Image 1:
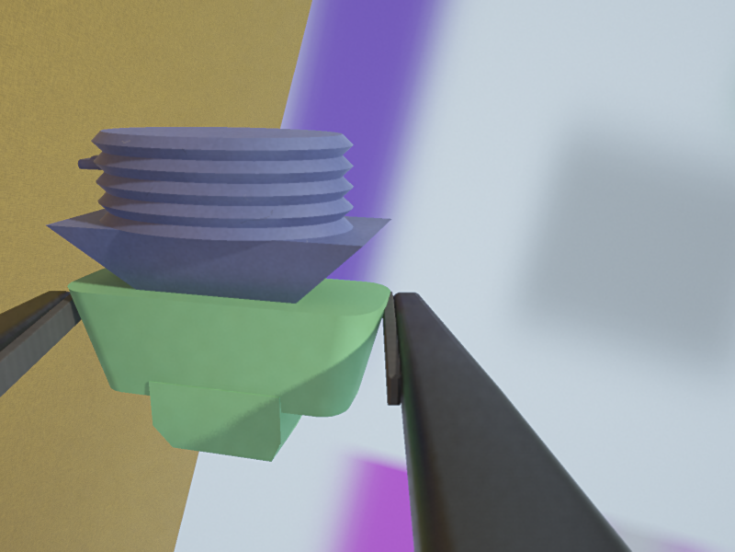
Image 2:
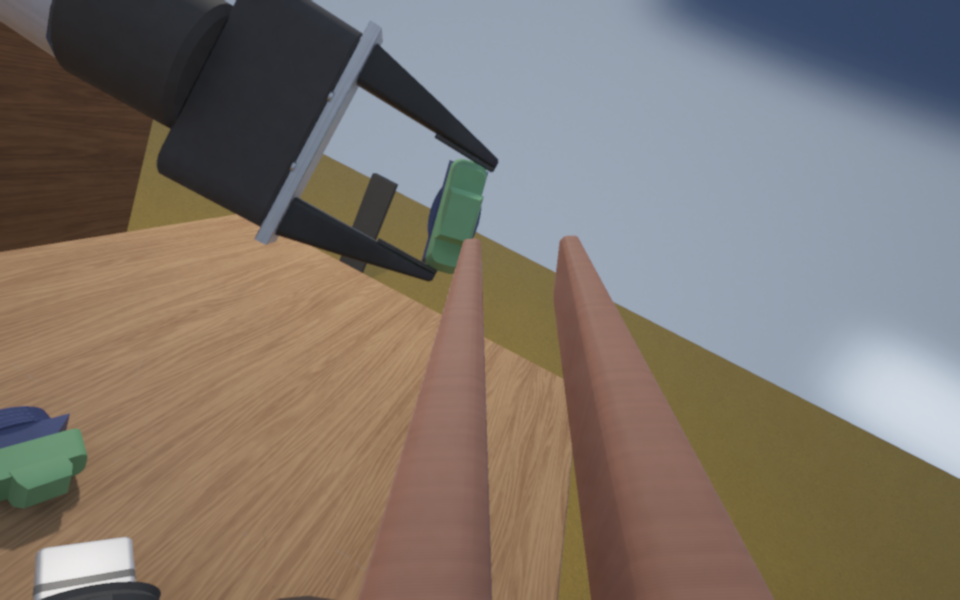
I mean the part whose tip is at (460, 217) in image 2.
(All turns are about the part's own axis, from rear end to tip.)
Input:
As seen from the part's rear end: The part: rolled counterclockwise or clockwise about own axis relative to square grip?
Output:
Clockwise
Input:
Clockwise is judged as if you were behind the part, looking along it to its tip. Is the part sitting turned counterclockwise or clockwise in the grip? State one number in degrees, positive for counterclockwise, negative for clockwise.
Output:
-14
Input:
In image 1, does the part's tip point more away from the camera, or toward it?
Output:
Away
